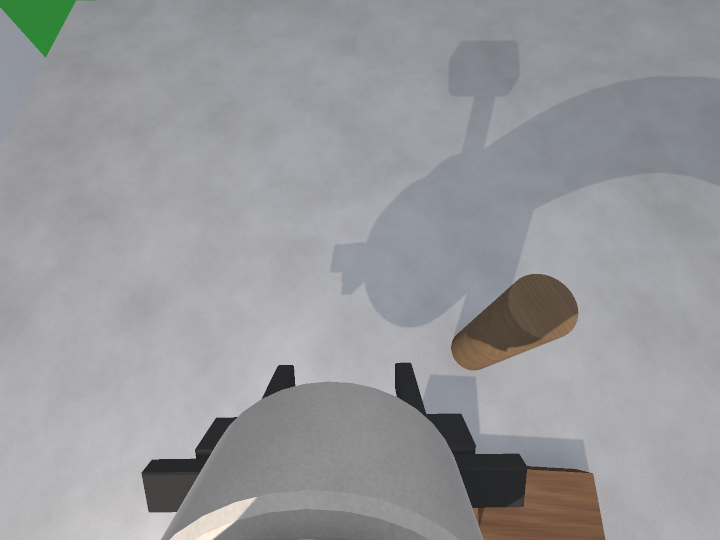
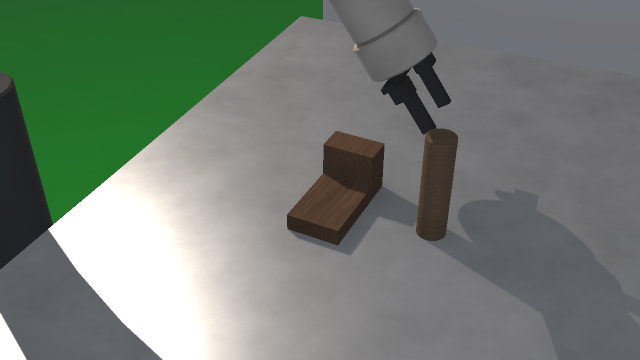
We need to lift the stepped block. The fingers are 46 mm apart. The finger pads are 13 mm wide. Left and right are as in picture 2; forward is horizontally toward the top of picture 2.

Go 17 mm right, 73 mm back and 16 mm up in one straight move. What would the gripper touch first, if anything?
The cylinder
